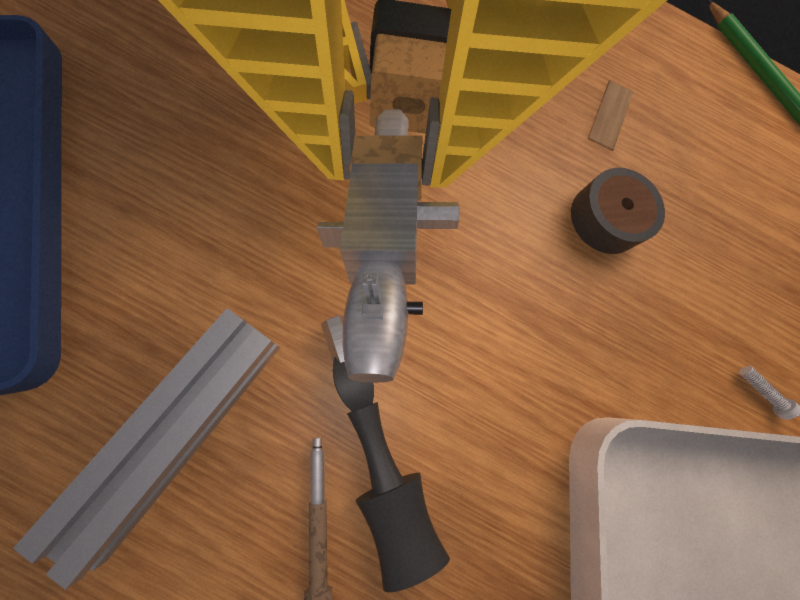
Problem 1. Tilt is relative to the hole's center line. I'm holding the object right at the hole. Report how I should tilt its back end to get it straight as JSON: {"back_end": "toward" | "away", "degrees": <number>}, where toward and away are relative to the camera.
{"back_end": "away", "degrees": 2}
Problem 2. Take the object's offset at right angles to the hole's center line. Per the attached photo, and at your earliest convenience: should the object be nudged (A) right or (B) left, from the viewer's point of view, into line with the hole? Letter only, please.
A
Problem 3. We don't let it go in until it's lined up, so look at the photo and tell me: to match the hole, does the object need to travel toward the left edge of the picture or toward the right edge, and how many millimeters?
Toward the right edge, 4 mm
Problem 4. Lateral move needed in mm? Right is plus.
4 mm
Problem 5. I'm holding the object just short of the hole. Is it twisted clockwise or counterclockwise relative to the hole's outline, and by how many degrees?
Counterclockwise, 9 degrees.
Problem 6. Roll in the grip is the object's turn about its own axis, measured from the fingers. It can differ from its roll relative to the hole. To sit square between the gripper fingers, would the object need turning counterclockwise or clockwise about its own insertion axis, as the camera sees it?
Clockwise
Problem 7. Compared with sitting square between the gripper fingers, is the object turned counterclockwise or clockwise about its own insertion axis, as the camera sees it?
Counterclockwise
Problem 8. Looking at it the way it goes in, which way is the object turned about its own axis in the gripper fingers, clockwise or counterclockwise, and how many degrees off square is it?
6° counterclockwise
